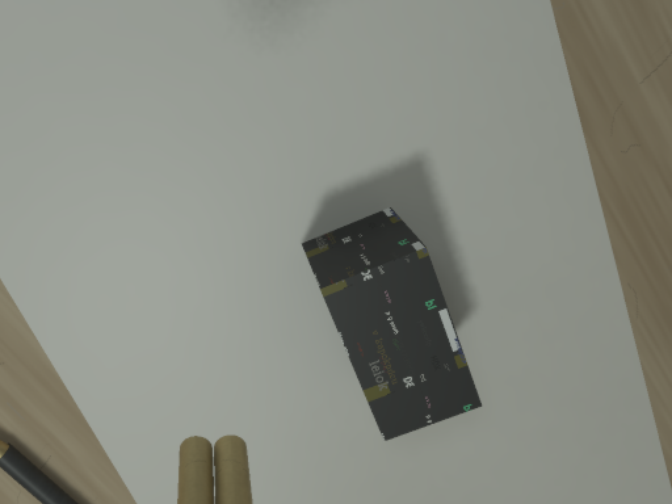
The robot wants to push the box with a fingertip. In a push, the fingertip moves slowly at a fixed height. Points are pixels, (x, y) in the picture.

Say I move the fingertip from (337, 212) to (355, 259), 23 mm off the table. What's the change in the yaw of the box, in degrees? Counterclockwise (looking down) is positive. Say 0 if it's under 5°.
0
